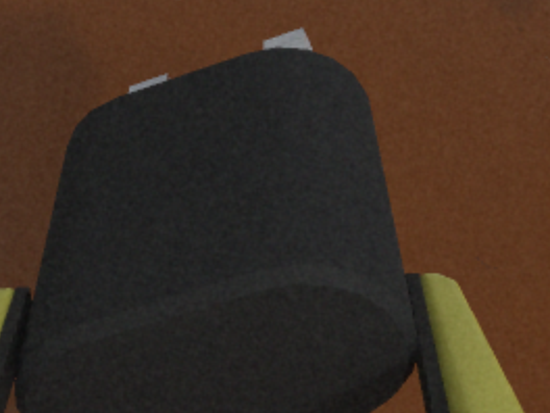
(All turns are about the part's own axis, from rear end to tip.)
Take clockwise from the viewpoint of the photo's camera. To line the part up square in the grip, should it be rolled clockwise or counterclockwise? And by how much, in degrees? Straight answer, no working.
19° clockwise
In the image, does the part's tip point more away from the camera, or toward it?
away
